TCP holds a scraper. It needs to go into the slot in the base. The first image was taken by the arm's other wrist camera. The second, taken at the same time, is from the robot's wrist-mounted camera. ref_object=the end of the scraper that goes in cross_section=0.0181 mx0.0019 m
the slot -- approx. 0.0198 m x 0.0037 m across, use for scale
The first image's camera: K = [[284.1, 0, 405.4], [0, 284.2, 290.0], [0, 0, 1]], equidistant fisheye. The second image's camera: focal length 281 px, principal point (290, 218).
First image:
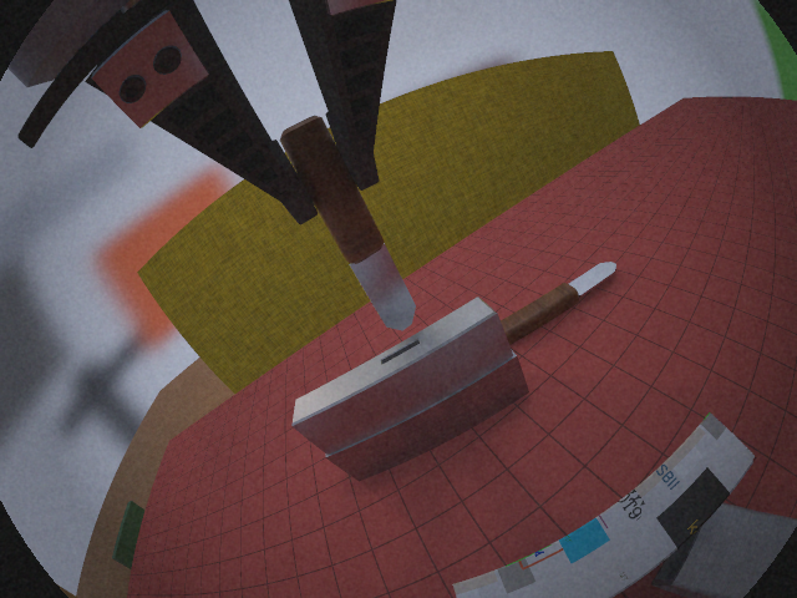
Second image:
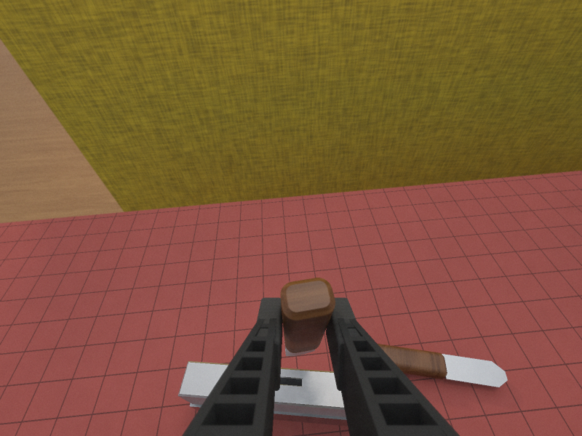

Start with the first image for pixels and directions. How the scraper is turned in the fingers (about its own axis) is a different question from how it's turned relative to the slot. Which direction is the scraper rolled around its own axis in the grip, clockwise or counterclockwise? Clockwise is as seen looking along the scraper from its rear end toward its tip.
counterclockwise

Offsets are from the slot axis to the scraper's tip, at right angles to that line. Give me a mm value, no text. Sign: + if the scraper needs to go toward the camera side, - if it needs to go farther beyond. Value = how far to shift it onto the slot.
15

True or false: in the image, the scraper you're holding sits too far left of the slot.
False

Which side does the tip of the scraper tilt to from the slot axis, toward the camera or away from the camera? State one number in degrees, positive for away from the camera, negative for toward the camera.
7

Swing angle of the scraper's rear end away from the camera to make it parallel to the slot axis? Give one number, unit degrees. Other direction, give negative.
7

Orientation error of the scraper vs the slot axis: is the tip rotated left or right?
left

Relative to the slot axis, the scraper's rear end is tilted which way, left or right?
right

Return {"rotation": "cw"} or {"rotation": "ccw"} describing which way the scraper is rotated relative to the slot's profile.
{"rotation": "ccw"}

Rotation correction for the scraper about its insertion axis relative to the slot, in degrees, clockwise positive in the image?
+14
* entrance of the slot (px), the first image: (399, 351)
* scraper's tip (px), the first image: (406, 327)
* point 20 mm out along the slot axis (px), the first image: (378, 319)
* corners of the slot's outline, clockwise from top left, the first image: (381, 359), (417, 338), (419, 342), (382, 363)
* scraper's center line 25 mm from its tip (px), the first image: (386, 289)
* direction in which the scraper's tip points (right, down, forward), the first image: [0.39, 0.77, 0.50]
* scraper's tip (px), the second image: (299, 354)
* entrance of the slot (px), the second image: (285, 381)
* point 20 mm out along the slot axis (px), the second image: (283, 372)
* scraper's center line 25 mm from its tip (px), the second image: (300, 346)
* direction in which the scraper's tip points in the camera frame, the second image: [0.00, 0.58, 0.82]
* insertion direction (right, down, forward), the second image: [0.04, 0.67, 0.74]
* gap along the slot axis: 0 mm
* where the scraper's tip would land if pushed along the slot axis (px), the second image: (299, 354)
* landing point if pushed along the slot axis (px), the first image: (407, 327)

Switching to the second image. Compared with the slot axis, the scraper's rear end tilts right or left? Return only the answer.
right

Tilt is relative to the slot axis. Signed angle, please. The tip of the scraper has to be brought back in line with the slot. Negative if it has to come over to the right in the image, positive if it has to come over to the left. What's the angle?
-3°
